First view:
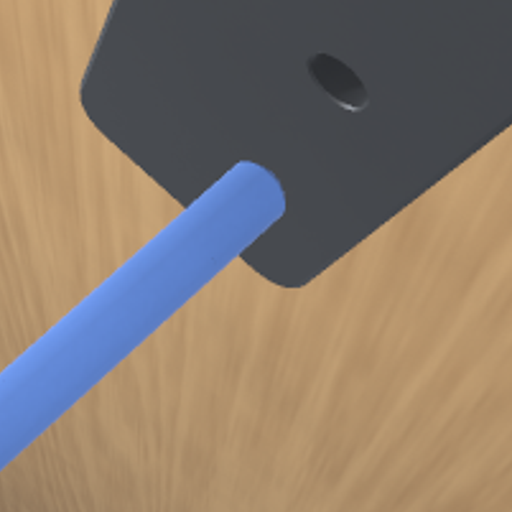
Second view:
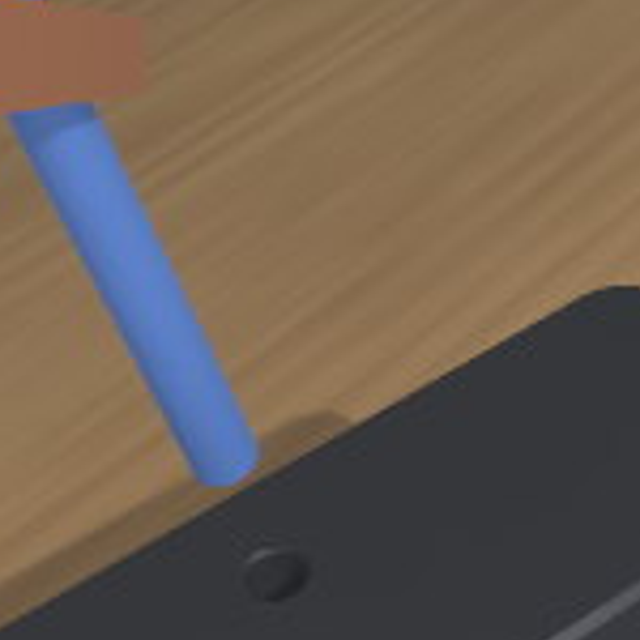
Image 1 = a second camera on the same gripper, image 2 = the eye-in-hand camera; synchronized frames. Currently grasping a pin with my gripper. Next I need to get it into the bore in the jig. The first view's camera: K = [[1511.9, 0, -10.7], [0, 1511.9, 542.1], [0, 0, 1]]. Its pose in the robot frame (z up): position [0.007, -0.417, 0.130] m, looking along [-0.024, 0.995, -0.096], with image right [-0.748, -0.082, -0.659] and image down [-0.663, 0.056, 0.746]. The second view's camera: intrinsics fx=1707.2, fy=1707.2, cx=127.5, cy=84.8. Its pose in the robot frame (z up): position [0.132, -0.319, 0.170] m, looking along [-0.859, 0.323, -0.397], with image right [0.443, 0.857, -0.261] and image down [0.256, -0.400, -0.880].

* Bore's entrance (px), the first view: (337, 82)
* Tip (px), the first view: (264, 184)
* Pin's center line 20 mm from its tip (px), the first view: (126, 309)
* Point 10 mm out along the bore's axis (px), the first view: (273, 154)
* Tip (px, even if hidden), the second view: (228, 464)
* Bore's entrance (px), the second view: (274, 574)
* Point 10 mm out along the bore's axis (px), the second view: (250, 494)
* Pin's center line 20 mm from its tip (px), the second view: (154, 318)
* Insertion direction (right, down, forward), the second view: [0.26, 0.88, 0.40]
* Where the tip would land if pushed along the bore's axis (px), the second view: (260, 571)
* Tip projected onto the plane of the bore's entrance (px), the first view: (350, 88)

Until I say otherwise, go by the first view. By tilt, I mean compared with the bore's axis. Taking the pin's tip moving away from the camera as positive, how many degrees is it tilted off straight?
10°

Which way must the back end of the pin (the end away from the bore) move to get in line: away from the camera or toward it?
Away from the camera

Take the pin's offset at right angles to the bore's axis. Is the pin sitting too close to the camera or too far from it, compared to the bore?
Too close

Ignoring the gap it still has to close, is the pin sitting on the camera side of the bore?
Yes

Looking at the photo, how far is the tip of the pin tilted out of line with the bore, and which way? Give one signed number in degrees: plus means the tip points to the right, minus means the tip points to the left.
6°

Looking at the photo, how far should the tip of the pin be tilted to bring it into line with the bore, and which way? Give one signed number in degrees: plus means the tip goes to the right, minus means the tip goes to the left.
-6°

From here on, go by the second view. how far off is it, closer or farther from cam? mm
farther, 1.0 mm

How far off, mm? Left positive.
1.3 mm

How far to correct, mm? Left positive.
-1.3 mm

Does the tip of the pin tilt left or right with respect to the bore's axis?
Right

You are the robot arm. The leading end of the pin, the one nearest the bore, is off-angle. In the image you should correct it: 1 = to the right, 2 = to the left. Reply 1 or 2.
2
